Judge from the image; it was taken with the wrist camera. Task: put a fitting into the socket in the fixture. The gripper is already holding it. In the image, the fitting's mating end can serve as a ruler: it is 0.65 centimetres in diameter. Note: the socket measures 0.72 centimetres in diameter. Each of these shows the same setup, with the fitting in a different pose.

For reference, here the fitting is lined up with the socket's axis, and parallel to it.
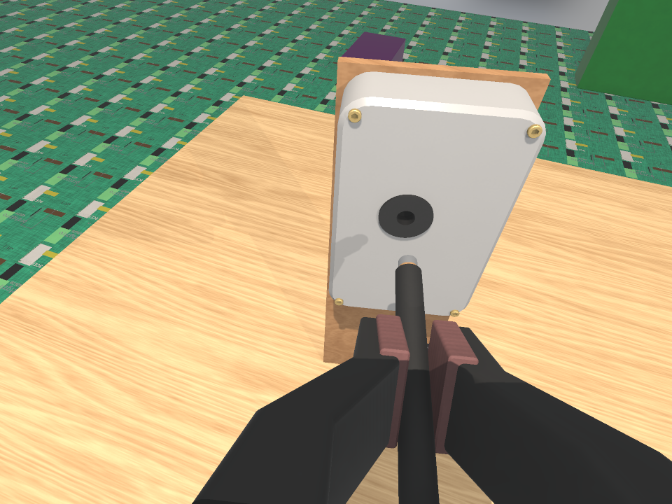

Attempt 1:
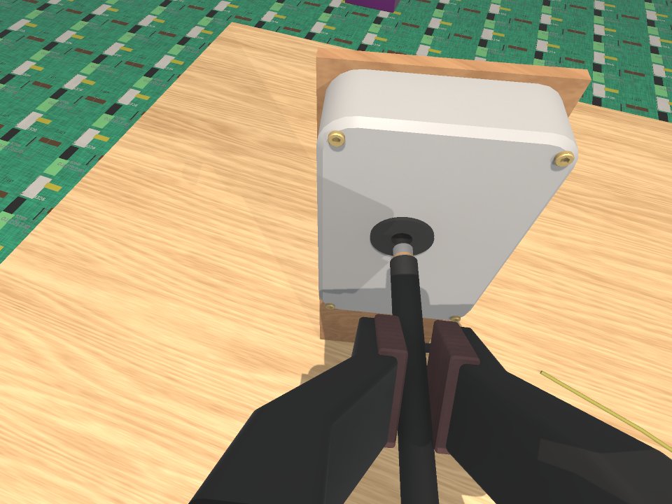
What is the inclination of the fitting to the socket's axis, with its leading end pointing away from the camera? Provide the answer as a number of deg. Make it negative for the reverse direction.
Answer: -1
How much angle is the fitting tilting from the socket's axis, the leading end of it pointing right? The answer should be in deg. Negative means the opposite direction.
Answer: -4
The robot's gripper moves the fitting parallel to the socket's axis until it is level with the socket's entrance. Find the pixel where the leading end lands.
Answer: (402, 243)

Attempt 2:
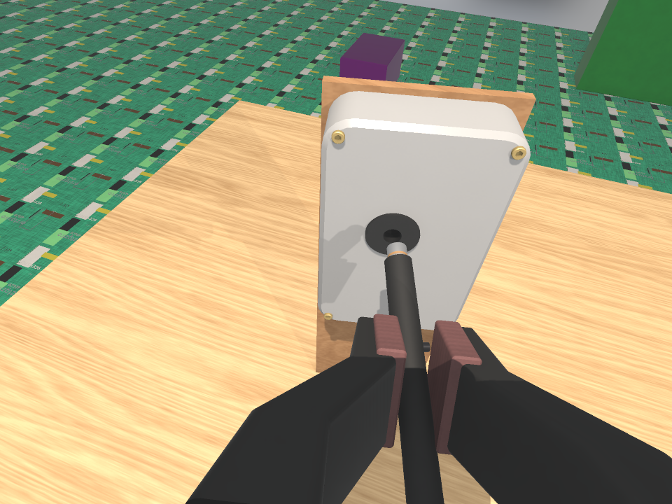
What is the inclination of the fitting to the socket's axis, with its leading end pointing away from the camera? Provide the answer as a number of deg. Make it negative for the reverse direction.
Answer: -13
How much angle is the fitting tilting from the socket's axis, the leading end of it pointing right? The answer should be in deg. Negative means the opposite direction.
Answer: -4
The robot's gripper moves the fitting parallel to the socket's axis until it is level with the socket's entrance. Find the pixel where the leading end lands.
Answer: (395, 211)

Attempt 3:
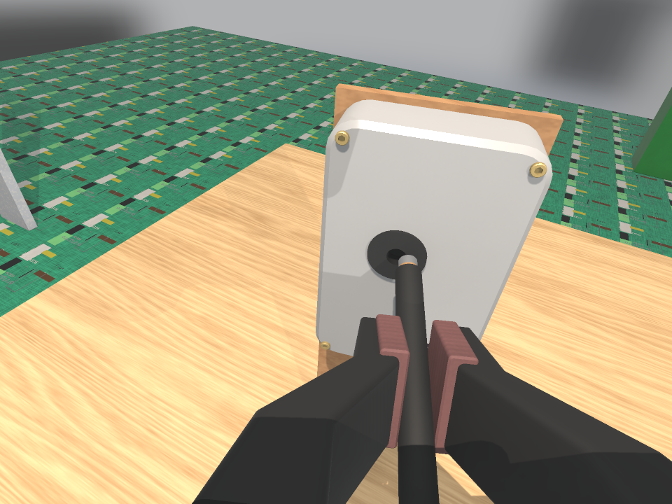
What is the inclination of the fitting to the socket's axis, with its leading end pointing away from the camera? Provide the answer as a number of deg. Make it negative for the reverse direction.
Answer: -8
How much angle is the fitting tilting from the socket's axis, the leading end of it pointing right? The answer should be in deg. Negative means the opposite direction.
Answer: -9
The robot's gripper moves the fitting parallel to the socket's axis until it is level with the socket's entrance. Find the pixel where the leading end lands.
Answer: (408, 258)
